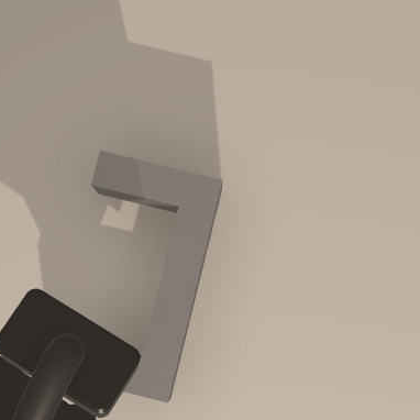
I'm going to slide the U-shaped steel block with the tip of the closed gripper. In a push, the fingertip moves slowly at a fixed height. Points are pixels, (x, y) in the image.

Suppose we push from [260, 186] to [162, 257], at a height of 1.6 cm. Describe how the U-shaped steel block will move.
It slides, and turns counterclockwise by about 25° (seen from above).
